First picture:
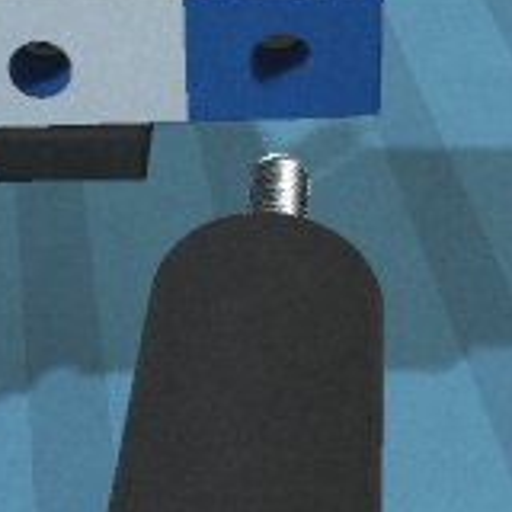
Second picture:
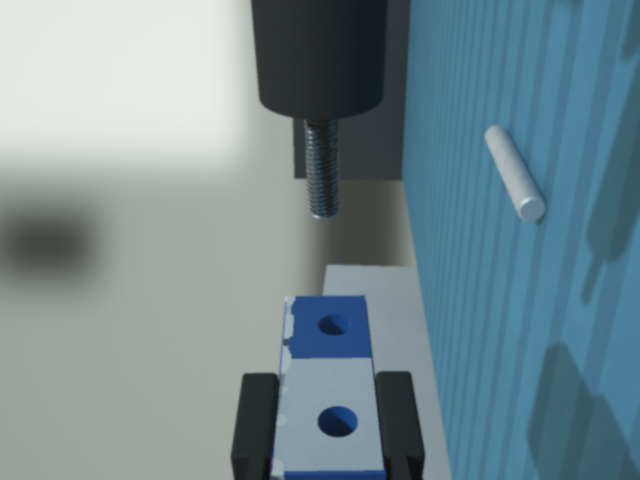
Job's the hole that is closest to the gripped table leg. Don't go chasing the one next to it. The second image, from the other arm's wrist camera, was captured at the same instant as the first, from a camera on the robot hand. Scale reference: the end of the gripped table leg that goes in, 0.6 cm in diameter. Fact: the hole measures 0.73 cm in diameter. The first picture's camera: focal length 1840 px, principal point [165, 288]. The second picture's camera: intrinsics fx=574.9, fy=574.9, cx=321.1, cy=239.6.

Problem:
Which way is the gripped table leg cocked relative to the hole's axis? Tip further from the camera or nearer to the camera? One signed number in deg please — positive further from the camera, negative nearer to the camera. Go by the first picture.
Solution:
0.7

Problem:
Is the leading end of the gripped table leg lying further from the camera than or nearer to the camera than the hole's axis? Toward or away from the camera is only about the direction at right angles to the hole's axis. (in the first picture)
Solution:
Nearer

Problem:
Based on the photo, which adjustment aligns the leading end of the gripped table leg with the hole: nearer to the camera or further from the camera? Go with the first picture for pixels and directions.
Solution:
Further

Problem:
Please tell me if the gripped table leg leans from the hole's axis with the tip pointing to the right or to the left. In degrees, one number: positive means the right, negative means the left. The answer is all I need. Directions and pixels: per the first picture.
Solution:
5.6

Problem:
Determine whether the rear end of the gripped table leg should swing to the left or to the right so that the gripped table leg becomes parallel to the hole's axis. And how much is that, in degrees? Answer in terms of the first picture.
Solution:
5.6° right

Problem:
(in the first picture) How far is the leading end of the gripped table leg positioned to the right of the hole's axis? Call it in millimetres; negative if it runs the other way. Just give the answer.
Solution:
-1.3

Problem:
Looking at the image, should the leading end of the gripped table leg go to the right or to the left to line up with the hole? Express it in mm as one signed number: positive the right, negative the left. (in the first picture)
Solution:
1.3

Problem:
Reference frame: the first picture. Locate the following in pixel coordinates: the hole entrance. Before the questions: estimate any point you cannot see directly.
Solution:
[281, 62]

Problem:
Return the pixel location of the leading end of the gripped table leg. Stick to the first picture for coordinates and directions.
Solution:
[279, 177]

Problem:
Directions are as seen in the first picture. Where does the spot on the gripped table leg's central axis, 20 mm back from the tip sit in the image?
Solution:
[268, 290]

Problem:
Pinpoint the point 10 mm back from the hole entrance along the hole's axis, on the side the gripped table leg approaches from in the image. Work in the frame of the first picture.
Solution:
[285, 104]

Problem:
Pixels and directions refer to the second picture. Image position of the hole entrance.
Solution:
[334, 324]

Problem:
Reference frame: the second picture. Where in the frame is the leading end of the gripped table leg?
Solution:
[323, 211]

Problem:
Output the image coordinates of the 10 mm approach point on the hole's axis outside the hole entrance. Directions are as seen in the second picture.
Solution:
[334, 287]

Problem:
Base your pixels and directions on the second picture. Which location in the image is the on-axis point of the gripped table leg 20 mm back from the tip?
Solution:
[321, 112]

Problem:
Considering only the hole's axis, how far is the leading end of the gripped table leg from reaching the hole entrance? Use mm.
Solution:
28.8 mm

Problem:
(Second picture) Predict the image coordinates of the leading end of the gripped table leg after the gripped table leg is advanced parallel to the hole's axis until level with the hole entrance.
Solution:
[325, 329]

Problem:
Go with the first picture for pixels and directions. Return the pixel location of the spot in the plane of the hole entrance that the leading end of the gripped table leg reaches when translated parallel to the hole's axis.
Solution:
[267, 46]
